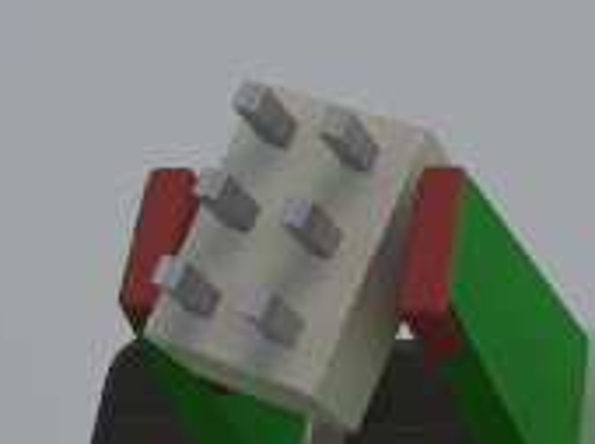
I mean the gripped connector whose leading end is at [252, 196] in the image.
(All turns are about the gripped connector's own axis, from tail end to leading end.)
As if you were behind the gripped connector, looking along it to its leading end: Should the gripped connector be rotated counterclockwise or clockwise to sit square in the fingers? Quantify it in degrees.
clockwise, 17°
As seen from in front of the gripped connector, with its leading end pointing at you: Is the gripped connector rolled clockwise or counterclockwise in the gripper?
clockwise
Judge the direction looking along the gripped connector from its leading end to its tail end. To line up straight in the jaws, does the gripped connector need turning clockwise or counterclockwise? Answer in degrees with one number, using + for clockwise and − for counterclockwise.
-17
